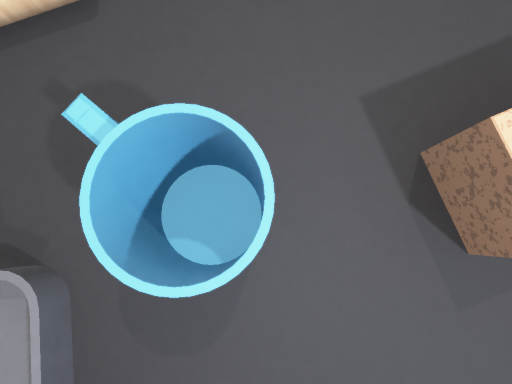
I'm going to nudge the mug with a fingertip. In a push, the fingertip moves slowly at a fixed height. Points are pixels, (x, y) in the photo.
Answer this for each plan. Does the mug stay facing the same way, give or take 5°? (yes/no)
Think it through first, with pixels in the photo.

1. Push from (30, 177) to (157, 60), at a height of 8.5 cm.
Center of mass: (191, 201)
Looking along the push, its line passes 4.7 cm left of the center of mass.
Pushing on the left turns it clockwise.
Answer: no
